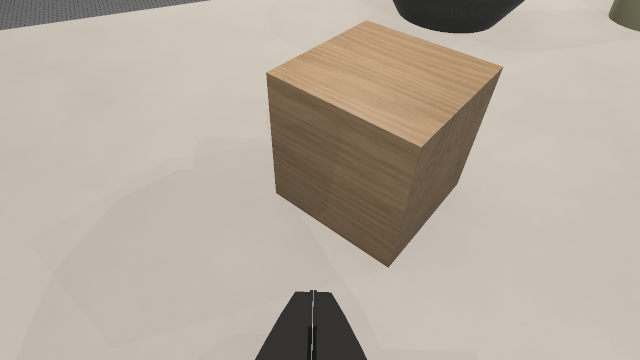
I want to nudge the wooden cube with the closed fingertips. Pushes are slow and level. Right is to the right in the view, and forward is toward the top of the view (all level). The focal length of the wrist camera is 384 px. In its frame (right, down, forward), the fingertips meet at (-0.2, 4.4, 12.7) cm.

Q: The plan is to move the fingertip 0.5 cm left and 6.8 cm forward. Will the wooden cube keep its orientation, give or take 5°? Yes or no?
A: No
